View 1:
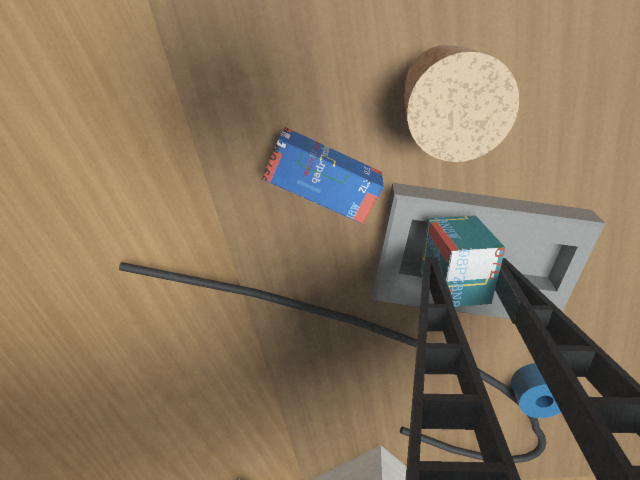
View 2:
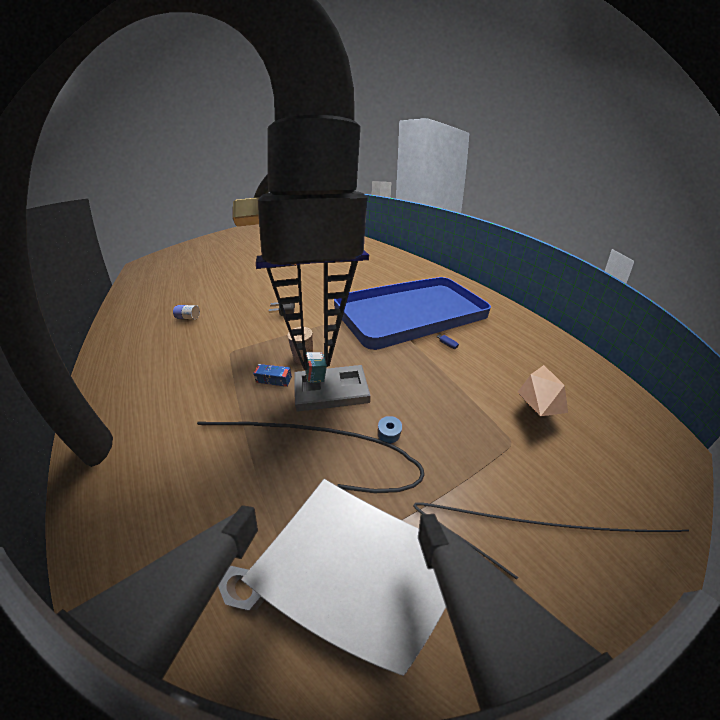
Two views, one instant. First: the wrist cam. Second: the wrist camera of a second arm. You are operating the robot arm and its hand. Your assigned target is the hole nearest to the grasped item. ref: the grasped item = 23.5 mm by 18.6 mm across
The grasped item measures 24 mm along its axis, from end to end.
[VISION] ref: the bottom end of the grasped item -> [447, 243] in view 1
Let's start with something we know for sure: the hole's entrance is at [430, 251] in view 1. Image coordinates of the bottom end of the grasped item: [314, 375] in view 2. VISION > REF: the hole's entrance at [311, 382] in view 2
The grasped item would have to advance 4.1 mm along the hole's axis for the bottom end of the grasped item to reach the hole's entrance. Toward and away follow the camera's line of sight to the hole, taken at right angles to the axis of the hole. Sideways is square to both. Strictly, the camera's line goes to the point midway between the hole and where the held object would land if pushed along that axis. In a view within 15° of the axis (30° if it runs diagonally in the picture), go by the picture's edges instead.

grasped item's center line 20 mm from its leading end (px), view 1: [468, 273]
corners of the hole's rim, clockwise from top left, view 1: [411, 219], [465, 226], [448, 280], [398, 273]
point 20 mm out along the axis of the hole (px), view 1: [438, 279]
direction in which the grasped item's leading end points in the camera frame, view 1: [-0.13, -0.50, 0.85]
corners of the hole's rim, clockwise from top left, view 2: [301, 375], [319, 373], [321, 389], [302, 391]
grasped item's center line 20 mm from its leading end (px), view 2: [316, 361]
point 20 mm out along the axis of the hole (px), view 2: [309, 369]
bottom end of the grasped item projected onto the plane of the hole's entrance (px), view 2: [314, 377]
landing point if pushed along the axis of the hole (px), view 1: [445, 238]

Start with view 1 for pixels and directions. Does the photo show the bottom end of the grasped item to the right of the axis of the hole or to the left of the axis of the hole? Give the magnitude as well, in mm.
right, 6.8 mm

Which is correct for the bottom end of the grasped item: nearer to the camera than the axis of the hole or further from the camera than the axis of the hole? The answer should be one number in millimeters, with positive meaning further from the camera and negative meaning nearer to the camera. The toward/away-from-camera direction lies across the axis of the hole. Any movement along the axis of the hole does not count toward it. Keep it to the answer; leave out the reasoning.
-3.8

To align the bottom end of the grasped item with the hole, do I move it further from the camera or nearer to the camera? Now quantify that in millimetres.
further, 3.8 mm

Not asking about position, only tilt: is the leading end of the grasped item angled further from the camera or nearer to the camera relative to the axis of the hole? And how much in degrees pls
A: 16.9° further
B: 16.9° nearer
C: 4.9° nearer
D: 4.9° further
C

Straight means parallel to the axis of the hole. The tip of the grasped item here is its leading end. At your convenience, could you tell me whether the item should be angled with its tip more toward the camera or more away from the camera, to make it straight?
Away

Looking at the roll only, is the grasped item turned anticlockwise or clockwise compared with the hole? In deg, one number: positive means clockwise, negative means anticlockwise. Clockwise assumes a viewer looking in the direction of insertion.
-6.5

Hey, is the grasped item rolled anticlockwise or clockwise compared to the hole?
anticlockwise
